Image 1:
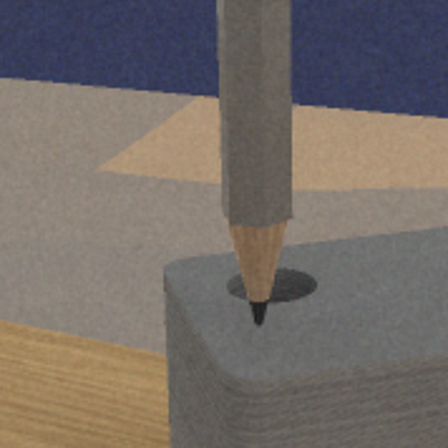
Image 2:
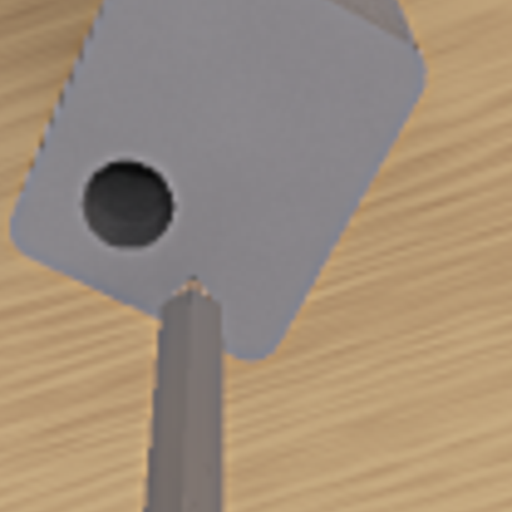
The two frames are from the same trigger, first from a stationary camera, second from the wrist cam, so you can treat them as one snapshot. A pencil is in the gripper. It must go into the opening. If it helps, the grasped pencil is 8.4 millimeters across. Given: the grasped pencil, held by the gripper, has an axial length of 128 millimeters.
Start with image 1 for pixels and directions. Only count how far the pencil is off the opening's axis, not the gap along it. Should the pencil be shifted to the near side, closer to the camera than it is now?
No
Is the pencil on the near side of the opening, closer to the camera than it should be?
Yes
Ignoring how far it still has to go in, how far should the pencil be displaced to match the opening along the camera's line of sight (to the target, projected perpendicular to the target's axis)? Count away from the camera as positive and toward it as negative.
+12.2 mm
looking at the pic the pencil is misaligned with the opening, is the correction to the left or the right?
to the right
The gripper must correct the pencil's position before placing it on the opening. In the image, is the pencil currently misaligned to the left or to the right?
To the left
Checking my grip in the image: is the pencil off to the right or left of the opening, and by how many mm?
Left, 1.6 mm
